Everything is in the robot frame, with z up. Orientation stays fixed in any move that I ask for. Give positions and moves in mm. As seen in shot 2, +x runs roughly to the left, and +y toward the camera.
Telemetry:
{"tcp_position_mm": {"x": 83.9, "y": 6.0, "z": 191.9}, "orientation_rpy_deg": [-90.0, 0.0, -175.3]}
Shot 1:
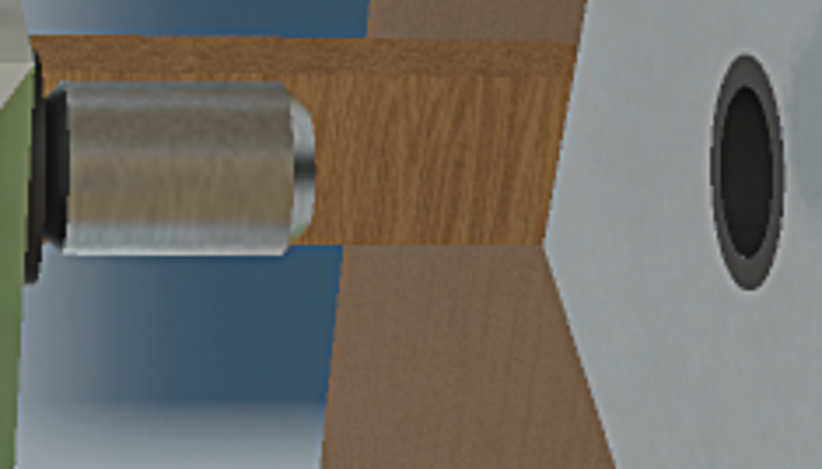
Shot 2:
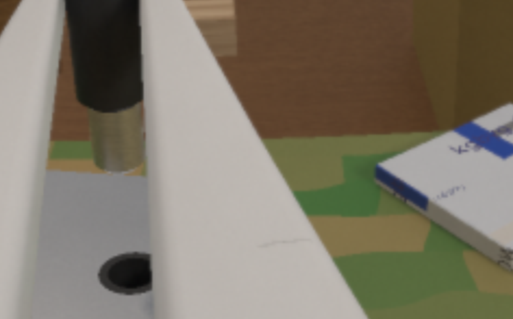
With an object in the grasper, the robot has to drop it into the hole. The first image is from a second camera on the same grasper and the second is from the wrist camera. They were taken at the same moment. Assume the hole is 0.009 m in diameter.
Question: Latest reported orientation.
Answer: [-90.0, 0.0, -175.3]
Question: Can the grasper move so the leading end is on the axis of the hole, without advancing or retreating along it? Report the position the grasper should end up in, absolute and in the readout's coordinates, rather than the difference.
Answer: {"x": 83.9, "y": 6.0, "z": 191.9}
